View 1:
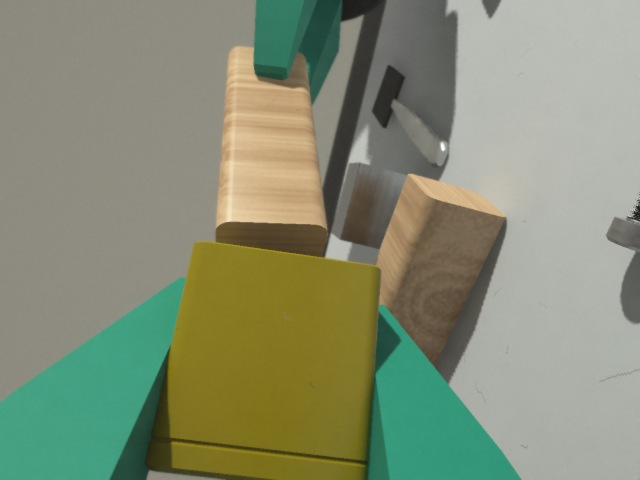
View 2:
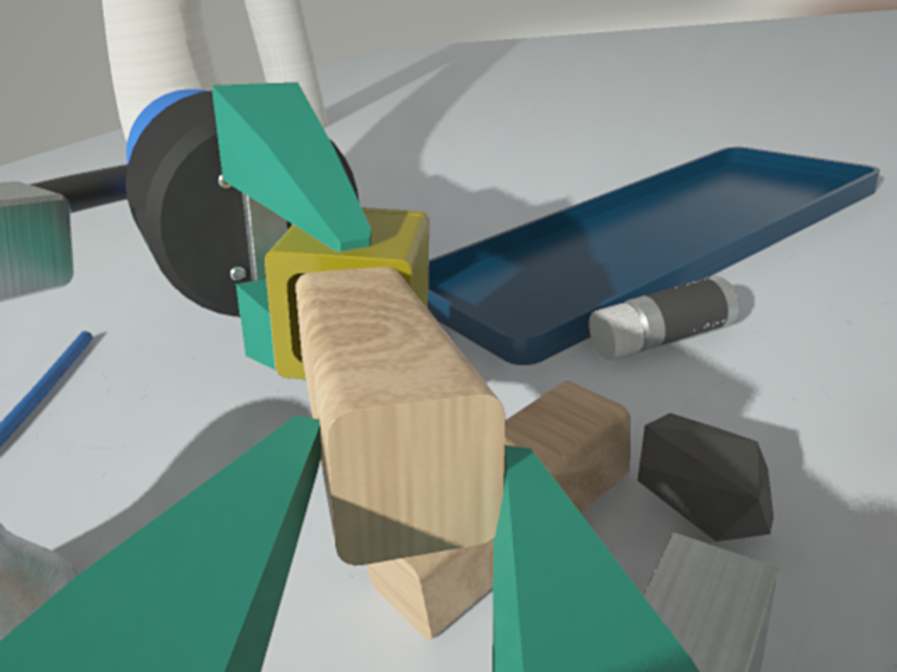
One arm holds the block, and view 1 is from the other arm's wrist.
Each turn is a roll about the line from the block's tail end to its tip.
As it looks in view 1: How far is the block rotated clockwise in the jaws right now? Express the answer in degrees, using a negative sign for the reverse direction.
9
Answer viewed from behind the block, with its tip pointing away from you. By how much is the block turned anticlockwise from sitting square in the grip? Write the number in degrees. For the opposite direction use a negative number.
9
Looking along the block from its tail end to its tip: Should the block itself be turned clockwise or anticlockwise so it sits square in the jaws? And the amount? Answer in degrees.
clockwise, 9 degrees
